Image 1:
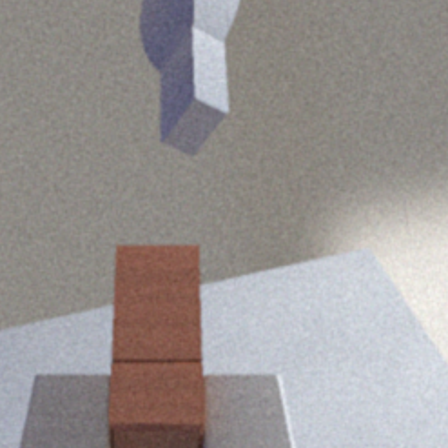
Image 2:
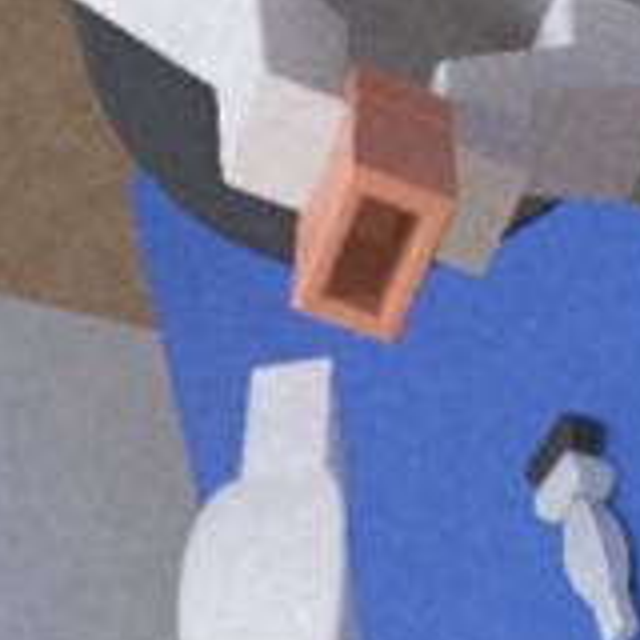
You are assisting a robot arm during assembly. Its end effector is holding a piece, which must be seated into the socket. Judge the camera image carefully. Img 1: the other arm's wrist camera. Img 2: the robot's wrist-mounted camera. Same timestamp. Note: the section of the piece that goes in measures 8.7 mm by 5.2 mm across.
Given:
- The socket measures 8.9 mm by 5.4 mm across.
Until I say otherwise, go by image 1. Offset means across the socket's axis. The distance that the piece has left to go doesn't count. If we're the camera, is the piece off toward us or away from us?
away from us

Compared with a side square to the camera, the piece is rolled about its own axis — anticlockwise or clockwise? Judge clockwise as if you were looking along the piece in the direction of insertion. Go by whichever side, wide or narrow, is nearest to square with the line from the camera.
Anticlockwise

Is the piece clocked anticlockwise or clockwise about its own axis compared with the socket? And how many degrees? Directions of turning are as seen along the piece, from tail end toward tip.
Anticlockwise, 30°

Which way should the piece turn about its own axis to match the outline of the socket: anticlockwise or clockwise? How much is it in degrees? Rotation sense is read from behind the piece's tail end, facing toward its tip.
Clockwise, 30°

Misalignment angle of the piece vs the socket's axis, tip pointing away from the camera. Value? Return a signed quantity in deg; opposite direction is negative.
0
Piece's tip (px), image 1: (194, 128)
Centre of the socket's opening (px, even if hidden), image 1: (157, 280)
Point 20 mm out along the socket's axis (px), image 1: (157, 163)
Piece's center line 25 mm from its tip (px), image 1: (190, 19)
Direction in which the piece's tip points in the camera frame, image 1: [-0.04, 0.82, -0.57]
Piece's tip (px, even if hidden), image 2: (300, 419)
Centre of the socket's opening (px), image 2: (373, 259)
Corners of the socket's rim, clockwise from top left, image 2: (364, 195), (428, 219), (382, 320), (321, 298)
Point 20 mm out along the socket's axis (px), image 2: (372, 373)
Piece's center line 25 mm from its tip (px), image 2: (287, 615)
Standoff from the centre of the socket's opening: 28 mm
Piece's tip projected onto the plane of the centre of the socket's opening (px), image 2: (311, 252)
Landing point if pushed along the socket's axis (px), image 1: (198, 287)
